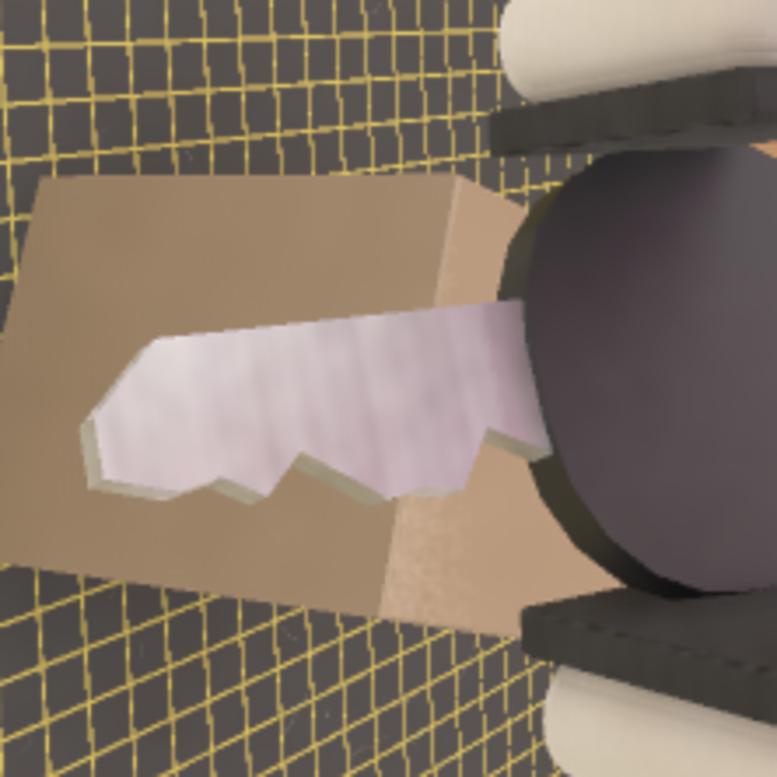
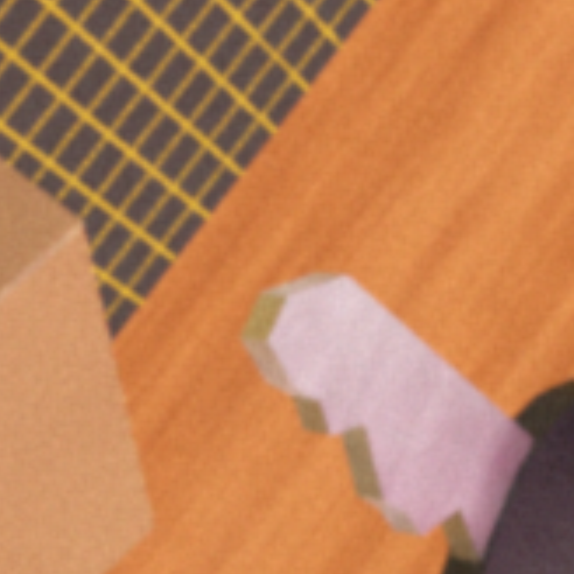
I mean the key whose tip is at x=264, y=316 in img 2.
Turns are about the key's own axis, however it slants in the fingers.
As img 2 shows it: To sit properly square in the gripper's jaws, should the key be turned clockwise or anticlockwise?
Clockwise
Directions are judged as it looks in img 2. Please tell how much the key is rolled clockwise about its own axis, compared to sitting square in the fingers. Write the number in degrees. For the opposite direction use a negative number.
-16
